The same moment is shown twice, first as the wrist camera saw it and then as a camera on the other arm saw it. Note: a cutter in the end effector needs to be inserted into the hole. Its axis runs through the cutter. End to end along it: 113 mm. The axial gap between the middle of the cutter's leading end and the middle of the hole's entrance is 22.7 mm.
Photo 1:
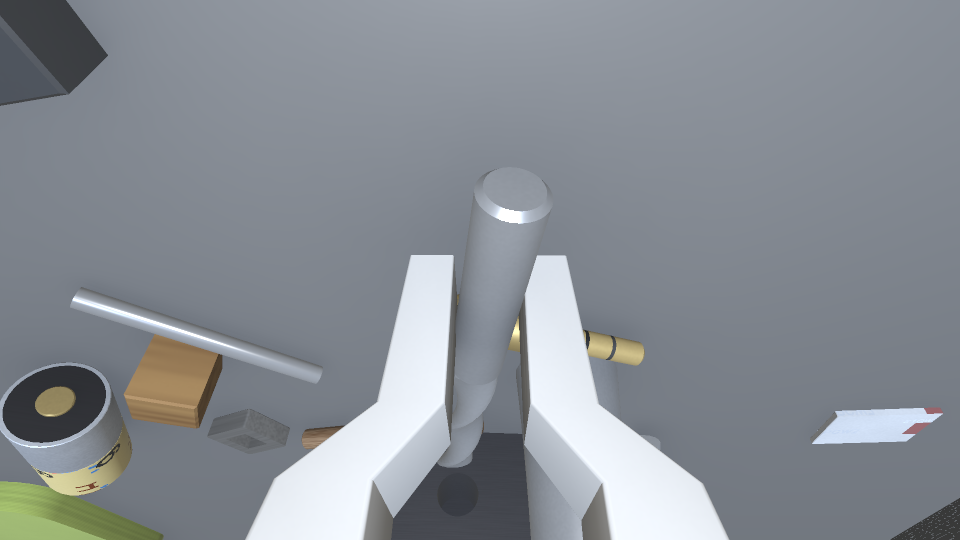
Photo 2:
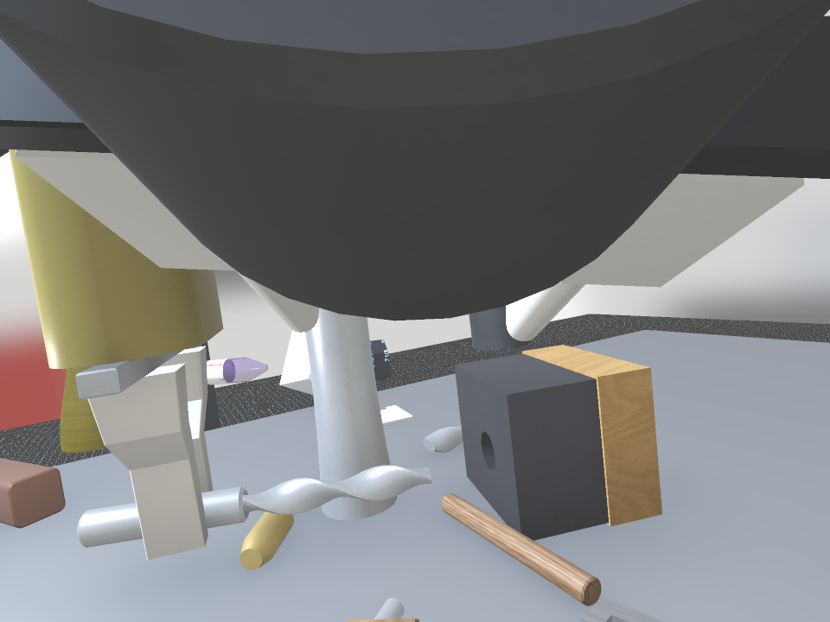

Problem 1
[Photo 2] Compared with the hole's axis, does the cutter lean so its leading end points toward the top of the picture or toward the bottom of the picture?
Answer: Down

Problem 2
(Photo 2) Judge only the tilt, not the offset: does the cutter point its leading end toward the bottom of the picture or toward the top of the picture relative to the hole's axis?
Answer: Down

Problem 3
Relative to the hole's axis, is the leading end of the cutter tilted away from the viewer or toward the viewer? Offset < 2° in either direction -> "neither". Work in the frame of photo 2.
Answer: Toward

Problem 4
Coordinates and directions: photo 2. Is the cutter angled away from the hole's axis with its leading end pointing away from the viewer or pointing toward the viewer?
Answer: Toward

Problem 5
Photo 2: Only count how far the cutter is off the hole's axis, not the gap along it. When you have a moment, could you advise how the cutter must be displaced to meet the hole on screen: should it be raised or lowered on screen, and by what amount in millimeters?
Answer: Raised, 4.1 mm

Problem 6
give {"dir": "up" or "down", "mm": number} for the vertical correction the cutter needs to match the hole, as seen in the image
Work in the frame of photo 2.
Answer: {"dir": "up", "mm": 4.1}
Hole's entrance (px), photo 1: (457, 494)
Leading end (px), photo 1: (454, 459)
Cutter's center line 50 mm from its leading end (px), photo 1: (470, 388)
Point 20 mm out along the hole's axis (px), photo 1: (457, 475)
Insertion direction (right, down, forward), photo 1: [-0.03, 0.64, 0.77]
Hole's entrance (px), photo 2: (488, 451)
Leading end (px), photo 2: (429, 475)
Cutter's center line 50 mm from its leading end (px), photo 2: (283, 498)
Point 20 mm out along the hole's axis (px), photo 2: (434, 461)
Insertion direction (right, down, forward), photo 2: [0.97, -0.13, 0.20]
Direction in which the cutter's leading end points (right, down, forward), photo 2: [0.99, -0.12, 0.12]
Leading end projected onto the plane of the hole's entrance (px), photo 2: (490, 462)
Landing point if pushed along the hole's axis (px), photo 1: (454, 482)

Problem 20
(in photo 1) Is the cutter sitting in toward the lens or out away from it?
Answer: out

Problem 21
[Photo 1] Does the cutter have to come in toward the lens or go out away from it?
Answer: in
